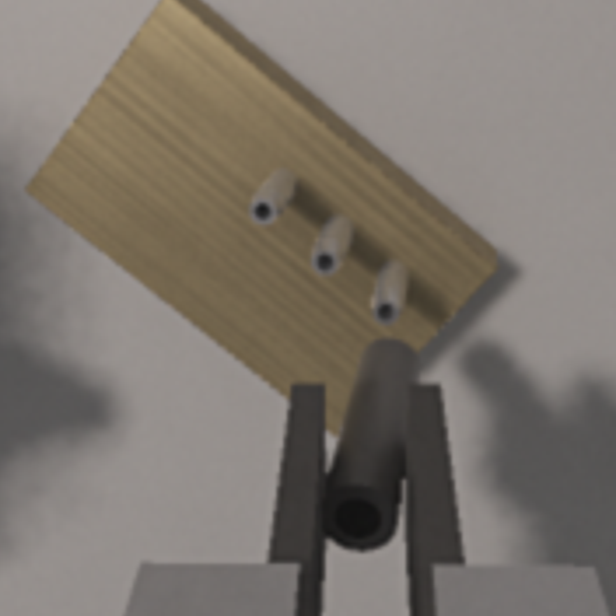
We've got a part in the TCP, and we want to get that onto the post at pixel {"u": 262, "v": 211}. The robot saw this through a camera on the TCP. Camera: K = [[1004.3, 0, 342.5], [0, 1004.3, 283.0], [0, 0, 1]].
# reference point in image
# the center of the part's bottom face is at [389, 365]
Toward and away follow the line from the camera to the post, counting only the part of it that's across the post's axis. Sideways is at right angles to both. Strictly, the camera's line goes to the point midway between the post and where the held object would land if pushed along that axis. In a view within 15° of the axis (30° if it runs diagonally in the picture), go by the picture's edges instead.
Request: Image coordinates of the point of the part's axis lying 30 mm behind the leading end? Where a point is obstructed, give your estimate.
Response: [364, 486]
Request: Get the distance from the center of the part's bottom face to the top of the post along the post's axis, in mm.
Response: 3.0 mm
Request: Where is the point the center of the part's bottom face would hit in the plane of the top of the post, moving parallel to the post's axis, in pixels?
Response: [391, 357]
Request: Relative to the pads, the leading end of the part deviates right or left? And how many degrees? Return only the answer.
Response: right, 7 degrees
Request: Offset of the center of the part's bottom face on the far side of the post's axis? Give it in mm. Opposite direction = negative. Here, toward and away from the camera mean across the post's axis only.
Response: 13.4
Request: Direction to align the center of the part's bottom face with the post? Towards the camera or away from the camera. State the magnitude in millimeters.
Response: towards, 13.4 mm
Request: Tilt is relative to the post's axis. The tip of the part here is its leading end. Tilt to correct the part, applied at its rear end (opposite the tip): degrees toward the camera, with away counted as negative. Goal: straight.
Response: 5°
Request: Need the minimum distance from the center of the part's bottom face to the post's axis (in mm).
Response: 28.3 mm
